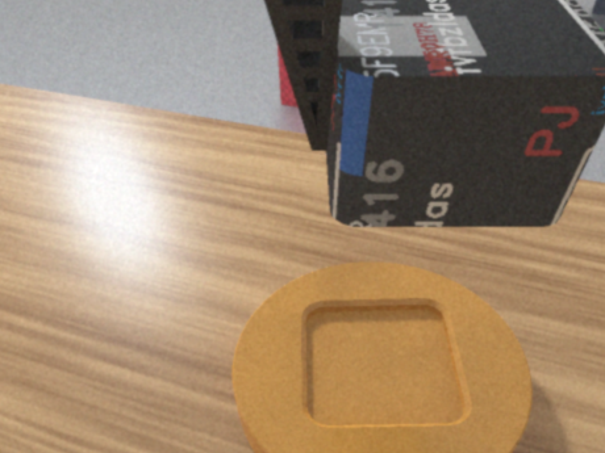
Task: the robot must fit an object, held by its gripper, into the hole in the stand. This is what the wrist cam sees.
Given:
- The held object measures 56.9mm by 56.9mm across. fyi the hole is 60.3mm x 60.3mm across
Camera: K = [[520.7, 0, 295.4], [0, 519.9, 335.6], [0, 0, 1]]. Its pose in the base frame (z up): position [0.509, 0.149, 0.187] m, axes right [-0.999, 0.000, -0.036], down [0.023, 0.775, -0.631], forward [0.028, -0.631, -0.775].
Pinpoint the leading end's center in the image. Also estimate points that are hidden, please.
[430, 161]
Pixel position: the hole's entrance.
[380, 356]
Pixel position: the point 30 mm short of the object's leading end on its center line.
[456, 44]
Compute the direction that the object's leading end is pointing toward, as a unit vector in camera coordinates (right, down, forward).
[0.00, 0.63, 0.78]
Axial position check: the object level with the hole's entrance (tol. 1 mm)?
no
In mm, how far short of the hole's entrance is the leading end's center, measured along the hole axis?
89.2 mm
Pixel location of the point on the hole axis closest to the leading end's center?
[409, 161]
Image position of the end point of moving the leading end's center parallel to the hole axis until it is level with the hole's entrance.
[394, 356]
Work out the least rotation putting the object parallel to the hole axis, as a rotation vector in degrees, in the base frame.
[0, 2, 0]
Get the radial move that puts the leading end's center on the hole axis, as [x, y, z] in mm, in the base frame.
[5.6, 0.0, 0.0]
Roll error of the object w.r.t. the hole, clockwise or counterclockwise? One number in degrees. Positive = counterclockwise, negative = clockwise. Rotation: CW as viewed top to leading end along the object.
0
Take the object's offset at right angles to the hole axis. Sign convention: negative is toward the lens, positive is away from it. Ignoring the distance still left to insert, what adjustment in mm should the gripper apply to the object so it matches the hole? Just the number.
-1.4
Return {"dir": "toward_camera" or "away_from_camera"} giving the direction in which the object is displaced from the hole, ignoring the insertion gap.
{"dir": "away_from_camera"}
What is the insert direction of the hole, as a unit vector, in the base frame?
[0.00, 0.00, -1.00]
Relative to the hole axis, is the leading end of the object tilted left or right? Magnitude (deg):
left, 2 deg
